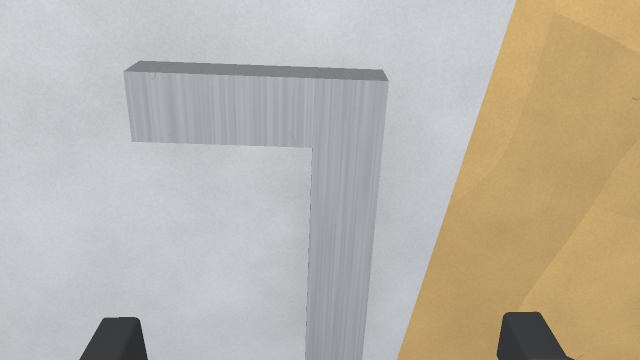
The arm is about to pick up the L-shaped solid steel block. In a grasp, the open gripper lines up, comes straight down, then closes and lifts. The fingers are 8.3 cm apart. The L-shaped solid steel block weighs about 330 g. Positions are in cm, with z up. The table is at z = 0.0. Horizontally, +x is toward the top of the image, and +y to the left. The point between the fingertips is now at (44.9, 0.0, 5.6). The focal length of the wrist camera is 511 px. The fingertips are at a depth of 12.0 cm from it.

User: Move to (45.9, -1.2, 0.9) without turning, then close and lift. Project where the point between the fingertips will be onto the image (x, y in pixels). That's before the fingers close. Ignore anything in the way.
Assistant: (358, 204)

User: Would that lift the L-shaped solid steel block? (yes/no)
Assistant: yes

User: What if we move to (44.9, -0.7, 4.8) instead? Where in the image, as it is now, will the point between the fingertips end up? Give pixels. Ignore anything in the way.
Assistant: (349, 314)

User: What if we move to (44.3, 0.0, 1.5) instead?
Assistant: (320, 260)

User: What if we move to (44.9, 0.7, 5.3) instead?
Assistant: (293, 328)
